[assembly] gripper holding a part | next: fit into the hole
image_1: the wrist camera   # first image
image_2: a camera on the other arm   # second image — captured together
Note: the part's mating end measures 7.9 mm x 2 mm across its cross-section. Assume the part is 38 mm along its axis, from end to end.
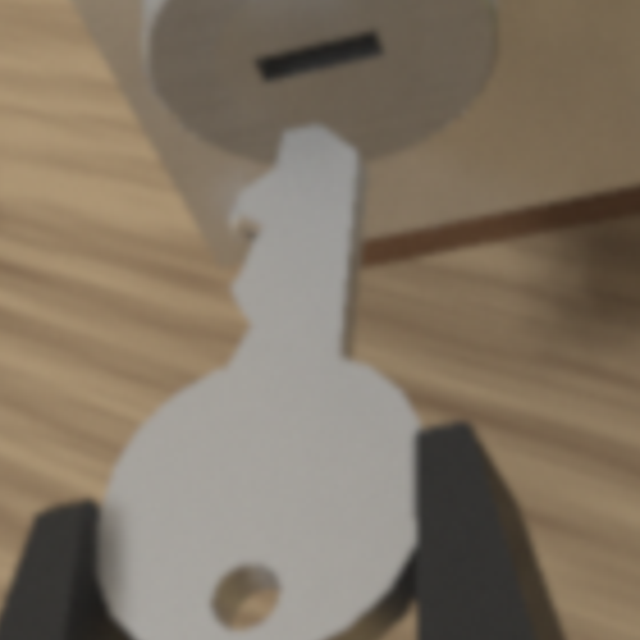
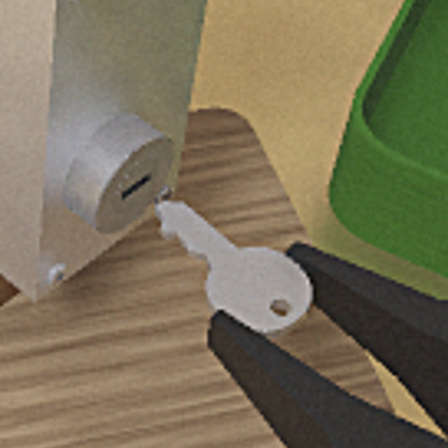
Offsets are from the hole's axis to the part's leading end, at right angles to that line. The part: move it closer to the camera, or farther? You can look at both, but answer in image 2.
Farther
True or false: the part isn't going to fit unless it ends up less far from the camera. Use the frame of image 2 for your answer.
False
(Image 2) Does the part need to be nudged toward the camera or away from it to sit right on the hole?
Away from it
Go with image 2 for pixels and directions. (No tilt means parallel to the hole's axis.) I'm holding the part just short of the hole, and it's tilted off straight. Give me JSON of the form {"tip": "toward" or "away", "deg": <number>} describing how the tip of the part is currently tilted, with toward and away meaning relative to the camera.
{"tip": "away", "deg": 4}
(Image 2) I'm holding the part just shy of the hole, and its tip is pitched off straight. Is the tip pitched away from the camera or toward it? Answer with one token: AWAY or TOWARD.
AWAY
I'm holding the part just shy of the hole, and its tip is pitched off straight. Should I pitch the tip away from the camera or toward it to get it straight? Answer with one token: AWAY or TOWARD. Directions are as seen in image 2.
TOWARD
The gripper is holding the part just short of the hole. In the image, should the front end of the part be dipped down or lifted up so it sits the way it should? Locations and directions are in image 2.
down
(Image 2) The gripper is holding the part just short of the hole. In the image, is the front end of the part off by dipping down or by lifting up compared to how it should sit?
up
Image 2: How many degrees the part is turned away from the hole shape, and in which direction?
4° counterclockwise
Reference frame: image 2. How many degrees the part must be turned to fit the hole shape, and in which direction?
4° clockwise
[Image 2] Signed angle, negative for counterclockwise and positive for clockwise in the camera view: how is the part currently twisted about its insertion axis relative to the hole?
-4°
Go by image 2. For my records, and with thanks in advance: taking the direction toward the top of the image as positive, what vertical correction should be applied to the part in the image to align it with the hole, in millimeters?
+0.6 mm
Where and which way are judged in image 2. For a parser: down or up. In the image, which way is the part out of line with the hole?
down
